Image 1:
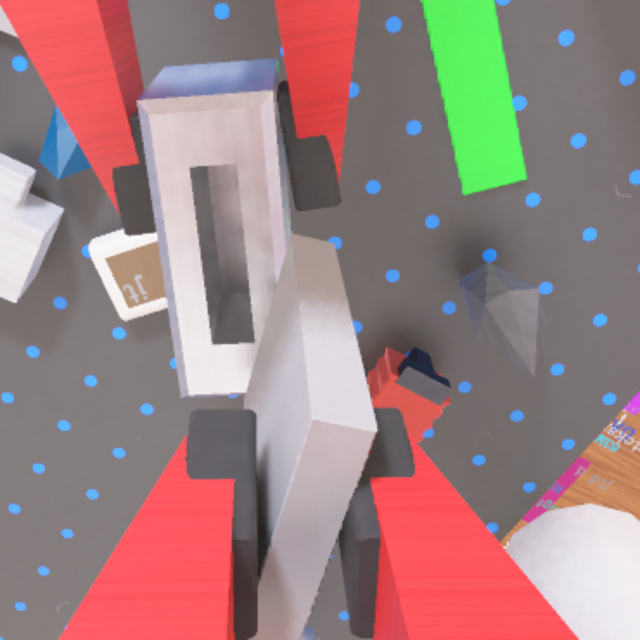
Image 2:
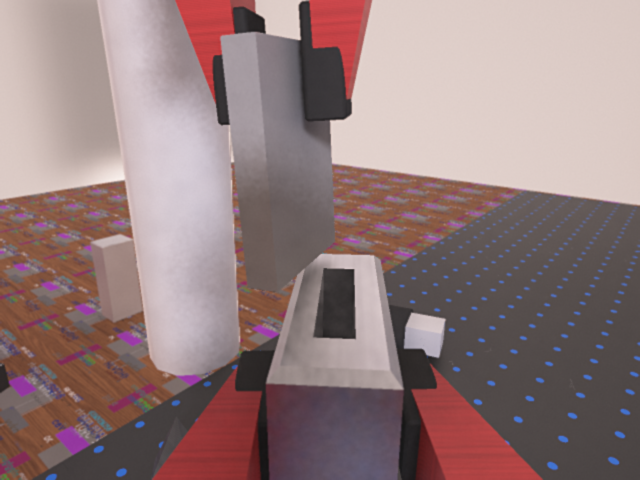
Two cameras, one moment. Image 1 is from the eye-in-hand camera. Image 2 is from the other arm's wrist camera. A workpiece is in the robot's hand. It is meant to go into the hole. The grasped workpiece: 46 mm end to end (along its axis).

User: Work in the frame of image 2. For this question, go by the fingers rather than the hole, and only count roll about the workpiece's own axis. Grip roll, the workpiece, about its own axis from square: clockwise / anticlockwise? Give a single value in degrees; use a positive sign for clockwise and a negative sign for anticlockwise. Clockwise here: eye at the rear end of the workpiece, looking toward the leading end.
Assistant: 14
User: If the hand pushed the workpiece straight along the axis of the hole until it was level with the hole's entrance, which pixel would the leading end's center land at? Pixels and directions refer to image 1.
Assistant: (287, 314)
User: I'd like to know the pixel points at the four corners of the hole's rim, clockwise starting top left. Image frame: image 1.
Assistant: (189, 166), (236, 163), (255, 342), (211, 345)
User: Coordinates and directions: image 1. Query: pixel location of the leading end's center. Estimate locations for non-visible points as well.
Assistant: (286, 324)
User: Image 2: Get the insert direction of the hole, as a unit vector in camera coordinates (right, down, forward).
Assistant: [0.00, 0.95, 0.30]
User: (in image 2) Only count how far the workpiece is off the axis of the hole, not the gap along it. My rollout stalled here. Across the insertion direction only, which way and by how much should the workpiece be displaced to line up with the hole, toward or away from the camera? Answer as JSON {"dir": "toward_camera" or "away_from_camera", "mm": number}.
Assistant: {"dir": "toward_camera", "mm": 11}
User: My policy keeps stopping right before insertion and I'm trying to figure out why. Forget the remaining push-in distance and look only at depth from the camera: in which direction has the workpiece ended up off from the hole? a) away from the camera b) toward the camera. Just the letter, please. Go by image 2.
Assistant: a
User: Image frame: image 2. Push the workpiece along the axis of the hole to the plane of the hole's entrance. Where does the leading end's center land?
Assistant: (296, 275)
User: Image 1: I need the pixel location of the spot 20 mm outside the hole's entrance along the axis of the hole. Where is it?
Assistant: (210, 321)
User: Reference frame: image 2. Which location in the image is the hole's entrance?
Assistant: (337, 297)
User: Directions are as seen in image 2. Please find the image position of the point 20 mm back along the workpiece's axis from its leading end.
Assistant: (290, 174)
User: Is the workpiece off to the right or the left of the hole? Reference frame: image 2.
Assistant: It's off to the left.
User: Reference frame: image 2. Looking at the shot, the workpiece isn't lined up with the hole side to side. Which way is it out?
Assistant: Left
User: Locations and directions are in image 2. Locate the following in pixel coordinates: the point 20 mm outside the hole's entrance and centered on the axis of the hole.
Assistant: (338, 201)
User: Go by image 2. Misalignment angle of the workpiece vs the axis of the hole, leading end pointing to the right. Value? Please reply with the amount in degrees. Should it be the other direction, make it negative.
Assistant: 3
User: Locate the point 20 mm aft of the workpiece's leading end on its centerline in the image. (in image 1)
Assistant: (292, 397)
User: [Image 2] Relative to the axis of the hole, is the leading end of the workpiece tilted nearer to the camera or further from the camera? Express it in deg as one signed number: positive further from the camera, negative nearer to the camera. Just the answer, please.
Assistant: 0
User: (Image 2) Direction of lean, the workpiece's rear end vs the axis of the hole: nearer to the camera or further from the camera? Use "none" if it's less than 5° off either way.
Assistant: none
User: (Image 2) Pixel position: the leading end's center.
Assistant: (296, 262)
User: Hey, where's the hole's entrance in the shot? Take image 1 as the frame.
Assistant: (223, 258)
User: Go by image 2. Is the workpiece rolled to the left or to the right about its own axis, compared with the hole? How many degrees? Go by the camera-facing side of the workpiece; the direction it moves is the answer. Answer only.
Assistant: 19° left
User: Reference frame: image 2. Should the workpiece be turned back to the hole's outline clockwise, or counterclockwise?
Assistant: counterclockwise
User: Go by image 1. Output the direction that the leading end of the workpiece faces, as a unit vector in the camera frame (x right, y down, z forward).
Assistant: [-0.02, -0.37, 0.93]
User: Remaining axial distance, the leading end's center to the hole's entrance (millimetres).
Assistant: 3 mm
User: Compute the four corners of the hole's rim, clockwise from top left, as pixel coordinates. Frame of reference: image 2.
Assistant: (323, 268), (354, 269), (355, 339), (312, 337)
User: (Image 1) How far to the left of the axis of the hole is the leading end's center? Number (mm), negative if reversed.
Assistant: -11
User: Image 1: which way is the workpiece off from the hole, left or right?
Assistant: right
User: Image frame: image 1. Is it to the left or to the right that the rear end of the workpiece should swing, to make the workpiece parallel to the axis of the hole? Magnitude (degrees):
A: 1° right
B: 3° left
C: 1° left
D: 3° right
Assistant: B
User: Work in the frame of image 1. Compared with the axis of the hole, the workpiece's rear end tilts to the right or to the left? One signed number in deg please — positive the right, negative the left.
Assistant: 3
